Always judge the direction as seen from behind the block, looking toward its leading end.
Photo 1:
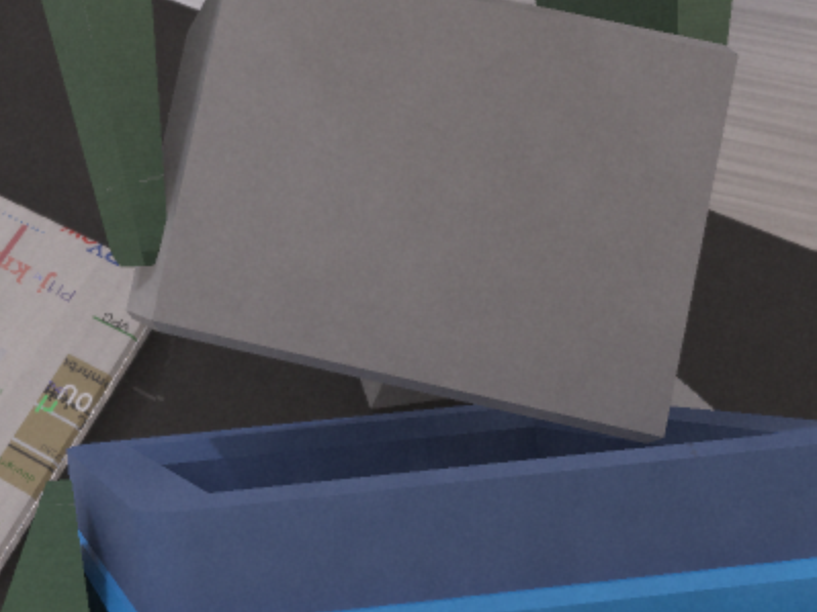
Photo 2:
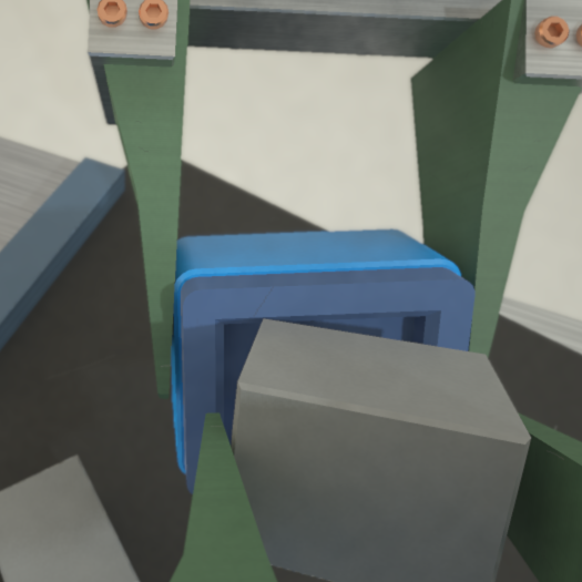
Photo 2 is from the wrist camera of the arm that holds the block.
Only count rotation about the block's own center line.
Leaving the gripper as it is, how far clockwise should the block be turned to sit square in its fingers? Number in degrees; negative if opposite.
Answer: -6.1
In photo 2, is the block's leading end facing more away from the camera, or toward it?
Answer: Away
